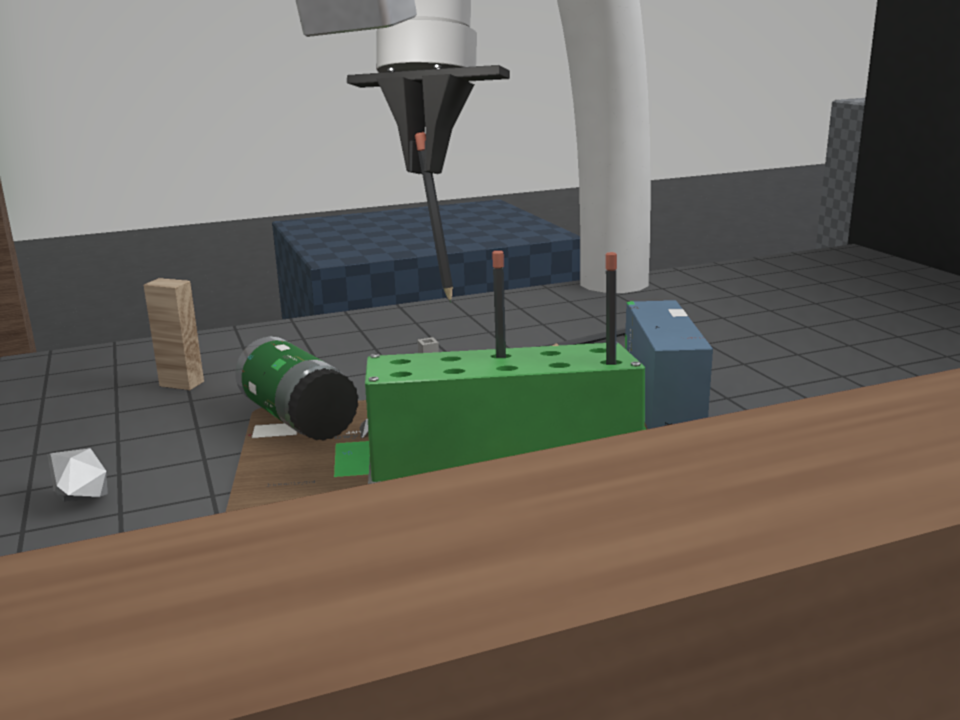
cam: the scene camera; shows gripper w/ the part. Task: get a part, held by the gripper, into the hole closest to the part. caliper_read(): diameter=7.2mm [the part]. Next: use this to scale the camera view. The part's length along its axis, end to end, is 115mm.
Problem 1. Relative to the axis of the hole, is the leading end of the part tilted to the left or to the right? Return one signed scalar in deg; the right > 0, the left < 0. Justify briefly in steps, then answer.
Leading end at (450, 303)
50 mm back along its center line: (437, 230)
If it were straight, that would be at (447, 229)
The difference has a component of 9.9 px to the left
At about 1.49 px/mm, that's 9.9 / 1.49 = 6.6 mm
Its rear end leans asin(6.6 / 50) = 8° that way, so its leading end points to the right
=> 8
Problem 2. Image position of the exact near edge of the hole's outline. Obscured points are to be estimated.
(451, 361)
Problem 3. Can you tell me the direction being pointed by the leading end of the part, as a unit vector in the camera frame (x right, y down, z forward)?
[0.17, 0.97, 0.18]
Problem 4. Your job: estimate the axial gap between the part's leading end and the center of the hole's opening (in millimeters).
38.6 mm
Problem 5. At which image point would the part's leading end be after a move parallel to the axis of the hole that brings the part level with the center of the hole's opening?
(453, 357)
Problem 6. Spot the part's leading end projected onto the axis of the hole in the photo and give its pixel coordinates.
(448, 303)
